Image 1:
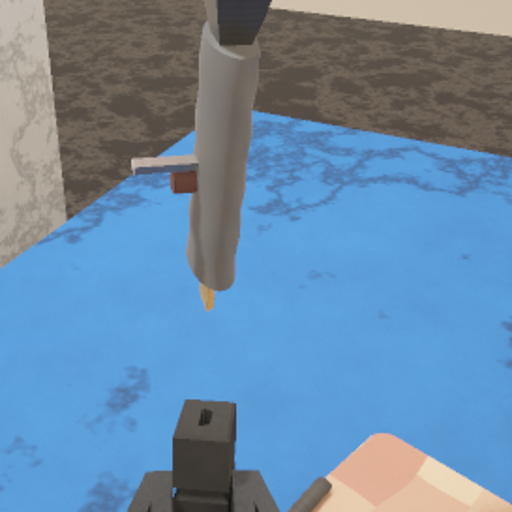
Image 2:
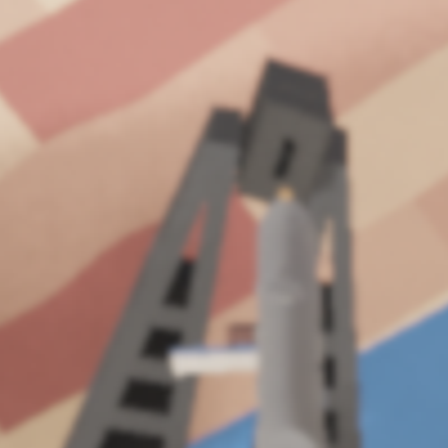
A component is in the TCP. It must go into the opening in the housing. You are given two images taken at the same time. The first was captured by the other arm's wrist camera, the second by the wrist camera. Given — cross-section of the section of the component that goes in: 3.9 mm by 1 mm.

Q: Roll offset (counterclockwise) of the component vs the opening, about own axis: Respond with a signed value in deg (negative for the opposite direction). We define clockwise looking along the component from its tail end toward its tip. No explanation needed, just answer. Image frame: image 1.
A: +22.1

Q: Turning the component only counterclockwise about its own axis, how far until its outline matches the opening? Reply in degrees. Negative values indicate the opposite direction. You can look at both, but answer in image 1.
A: -22.1

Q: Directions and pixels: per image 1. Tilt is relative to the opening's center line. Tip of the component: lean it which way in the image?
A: Right

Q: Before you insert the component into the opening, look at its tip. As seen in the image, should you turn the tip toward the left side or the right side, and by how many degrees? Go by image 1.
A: The right side, 3.7 degrees

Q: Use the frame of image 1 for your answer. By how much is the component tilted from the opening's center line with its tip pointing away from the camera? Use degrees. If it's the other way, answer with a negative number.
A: +20.7

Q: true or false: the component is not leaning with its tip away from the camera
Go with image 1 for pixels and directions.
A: false

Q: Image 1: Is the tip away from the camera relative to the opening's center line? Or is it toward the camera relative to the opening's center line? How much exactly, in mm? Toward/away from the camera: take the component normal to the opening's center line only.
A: 0.0 mm
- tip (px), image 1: (206, 302)
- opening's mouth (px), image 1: (205, 417)
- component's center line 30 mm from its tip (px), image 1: (227, 76)
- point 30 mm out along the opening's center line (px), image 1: (207, 189)
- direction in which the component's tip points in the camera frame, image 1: [-0.06, 0.79, 0.61]
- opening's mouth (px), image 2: (285, 159)
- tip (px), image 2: (287, 204)
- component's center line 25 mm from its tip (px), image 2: (290, 394)
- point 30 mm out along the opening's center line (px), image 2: (289, 251)
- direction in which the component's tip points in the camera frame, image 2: [-0.01, -0.67, 0.75]
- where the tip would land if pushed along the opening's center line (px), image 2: (285, 159)
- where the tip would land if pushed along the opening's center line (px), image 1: (205, 417)
